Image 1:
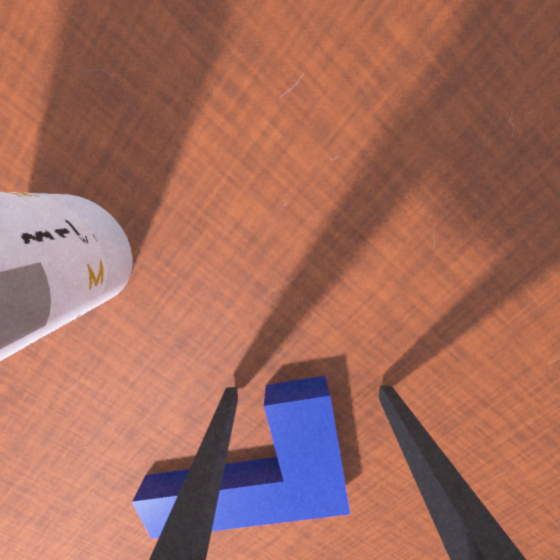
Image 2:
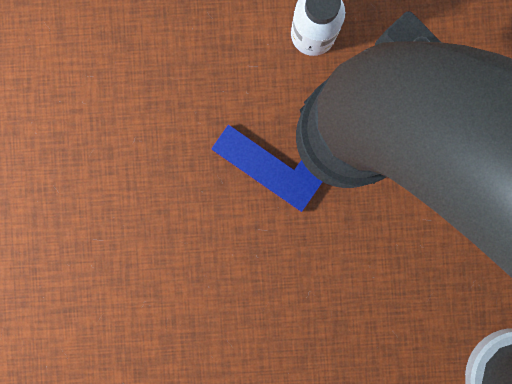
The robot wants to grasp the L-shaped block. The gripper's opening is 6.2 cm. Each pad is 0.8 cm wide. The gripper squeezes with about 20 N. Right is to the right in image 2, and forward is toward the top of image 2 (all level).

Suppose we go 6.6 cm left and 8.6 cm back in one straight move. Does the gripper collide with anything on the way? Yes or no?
Yes
